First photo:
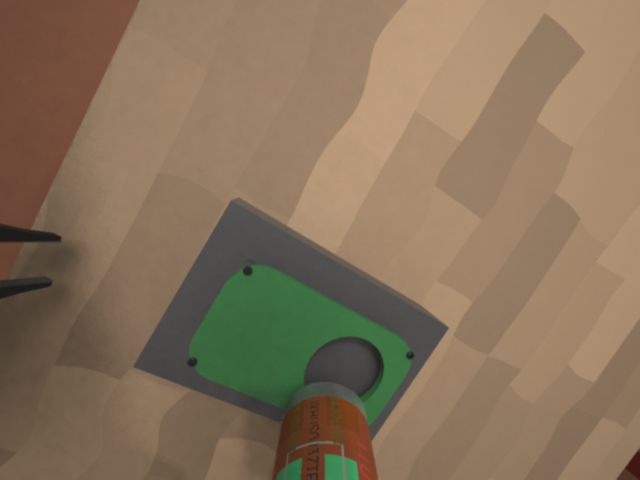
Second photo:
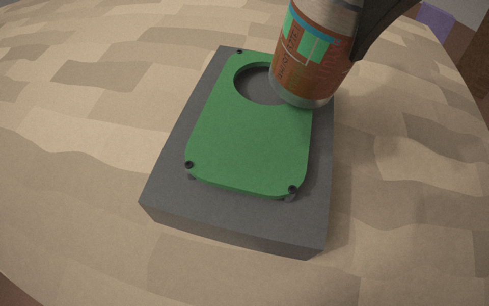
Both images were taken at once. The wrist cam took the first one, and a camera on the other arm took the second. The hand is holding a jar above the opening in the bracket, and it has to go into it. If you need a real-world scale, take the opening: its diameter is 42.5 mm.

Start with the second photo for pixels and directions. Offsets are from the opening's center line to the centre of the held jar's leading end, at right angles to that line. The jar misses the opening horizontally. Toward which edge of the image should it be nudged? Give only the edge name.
left
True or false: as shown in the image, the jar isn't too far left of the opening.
True
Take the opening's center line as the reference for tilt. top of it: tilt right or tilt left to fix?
left
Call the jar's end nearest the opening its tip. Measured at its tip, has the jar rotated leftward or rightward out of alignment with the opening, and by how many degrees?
Leftward, 6.5°
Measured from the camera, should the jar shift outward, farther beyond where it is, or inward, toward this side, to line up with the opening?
Outward
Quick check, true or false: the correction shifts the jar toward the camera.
False
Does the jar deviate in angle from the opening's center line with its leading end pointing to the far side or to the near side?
Far side
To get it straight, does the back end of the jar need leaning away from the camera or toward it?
Away from the camera
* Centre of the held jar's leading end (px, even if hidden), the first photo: [324, 414]
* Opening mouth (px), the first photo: [345, 374]
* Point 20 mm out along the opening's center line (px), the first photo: [357, 404]
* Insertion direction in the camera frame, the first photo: [-0.18, -0.19, 0.96]
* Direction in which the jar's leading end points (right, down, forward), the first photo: [0.01, -0.21, 0.98]
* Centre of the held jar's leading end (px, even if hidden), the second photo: [300, 82]
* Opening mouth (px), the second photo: [267, 81]
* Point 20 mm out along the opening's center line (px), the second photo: [270, 55]
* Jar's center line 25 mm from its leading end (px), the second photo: [314, 53]
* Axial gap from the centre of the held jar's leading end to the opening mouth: 6 mm
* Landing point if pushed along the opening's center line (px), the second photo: [298, 89]
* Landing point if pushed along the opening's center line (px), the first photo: [322, 405]
